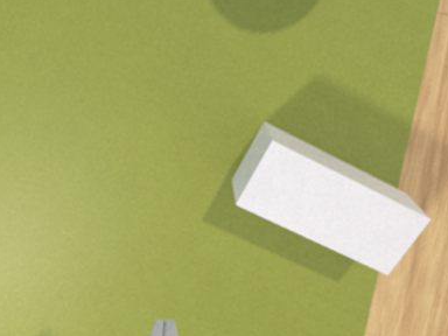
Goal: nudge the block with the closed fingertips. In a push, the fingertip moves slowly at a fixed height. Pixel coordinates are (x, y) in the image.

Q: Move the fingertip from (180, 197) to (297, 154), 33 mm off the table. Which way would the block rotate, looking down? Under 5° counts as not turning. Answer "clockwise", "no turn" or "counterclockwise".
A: clockwise

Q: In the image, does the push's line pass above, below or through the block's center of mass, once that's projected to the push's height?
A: Above it

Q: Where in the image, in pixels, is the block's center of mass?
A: (326, 198)

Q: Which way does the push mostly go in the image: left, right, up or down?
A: right
